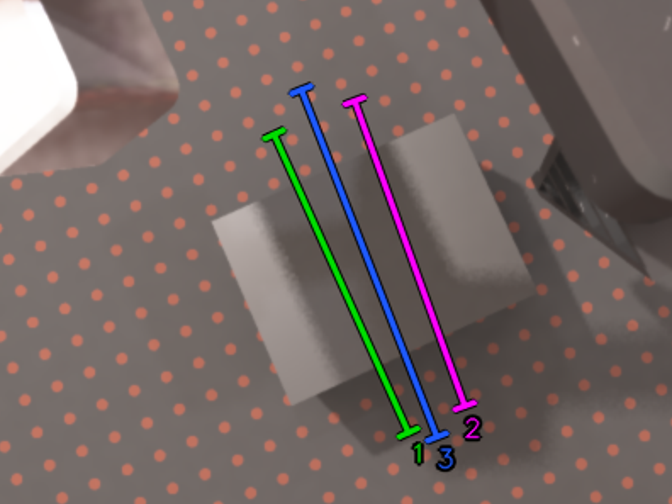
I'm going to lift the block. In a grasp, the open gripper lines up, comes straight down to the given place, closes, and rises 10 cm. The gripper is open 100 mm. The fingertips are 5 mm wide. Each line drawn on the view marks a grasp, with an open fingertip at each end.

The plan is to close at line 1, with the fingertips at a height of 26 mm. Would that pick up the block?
Yes.
